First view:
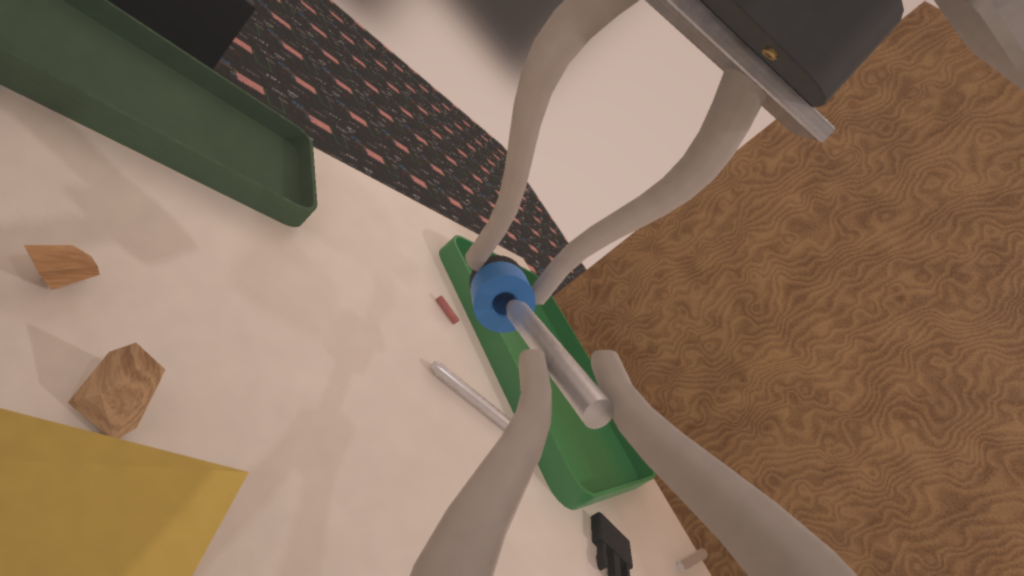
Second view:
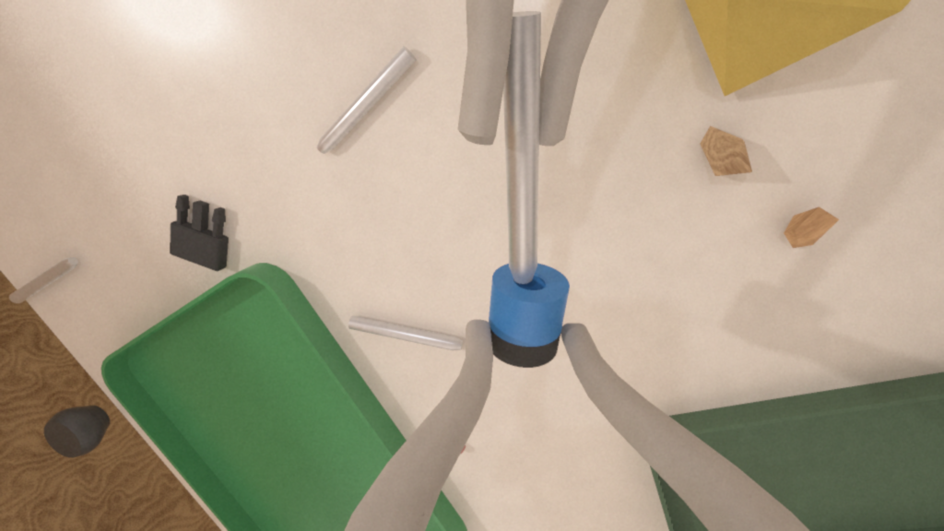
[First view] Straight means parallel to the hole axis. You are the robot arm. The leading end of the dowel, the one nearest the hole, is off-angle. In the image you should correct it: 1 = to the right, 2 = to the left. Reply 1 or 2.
1
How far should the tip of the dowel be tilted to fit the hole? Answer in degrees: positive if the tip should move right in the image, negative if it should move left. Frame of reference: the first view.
+9°
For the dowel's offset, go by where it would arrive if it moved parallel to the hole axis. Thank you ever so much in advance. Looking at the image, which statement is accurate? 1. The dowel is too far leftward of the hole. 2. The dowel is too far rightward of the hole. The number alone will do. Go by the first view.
2
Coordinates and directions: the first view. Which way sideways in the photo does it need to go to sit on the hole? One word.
left
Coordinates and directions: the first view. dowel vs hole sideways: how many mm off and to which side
2.8 mm, right
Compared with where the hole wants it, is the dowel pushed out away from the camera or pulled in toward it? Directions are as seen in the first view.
Pushed out
